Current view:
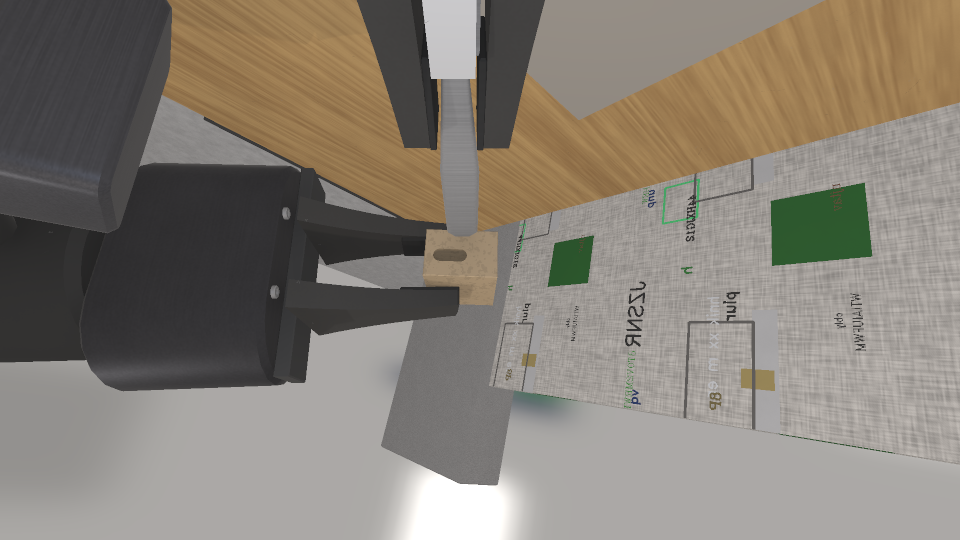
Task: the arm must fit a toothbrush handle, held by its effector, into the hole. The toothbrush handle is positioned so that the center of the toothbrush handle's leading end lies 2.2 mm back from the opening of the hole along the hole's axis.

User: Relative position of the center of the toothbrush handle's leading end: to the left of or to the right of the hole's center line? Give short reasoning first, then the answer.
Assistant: Leading end at [462, 233], hole at [450, 255]
Gap along the axis ≈ 2.2 mm
Pushed straight in, it lands at [462, 236]
Its miss has a component of 14.1 px to the right
Scale that way ≈ 2.39 px/mm
Offset = 14.1 / 2.39 = 5.9 mm
=> Right

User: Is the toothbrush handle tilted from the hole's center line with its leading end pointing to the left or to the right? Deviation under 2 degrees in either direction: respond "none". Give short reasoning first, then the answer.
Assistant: Leading end at [462, 233]
50 mm back along its center line: [459, 158]
If it were straight, that would be at [459, 158]
The difference has a component of 0.0 px to the right
At about 3.29 px/mm, that's 0.0 / 3.29 = 0.0 mm
Its rear end leans asin(0.0 / 50) = 0° that way
=> none

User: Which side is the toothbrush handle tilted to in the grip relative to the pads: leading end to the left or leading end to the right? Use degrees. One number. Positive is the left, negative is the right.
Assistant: 0

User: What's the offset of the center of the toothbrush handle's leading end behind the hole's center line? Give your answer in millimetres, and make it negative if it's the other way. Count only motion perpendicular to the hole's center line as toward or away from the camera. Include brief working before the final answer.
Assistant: Leading end at [462, 233], hole at [450, 255]
Gap along the axis ≈ 2.2 mm
Pushed straight in, it lands at [462, 236]
Its miss has a component of 17.7 px away from the viewer
Scale that way ≈ 2.15 px/mm
Offset = 17.7 / 2.15 = 8.2 mm
=> 8.2

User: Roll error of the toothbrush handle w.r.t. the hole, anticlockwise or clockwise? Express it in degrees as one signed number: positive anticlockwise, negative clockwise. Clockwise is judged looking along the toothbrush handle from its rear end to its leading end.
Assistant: 3

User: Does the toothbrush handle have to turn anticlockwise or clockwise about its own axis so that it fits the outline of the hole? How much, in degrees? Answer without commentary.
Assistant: 3 degrees clockwise

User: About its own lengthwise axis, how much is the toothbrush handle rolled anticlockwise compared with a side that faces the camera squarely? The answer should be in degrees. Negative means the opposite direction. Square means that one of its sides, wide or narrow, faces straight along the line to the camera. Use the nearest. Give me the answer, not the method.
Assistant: -2

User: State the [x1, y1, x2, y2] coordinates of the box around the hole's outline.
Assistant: [433, 248, 466, 261]

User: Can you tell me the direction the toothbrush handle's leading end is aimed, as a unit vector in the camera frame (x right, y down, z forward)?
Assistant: [-0.02, 0.38, 0.93]
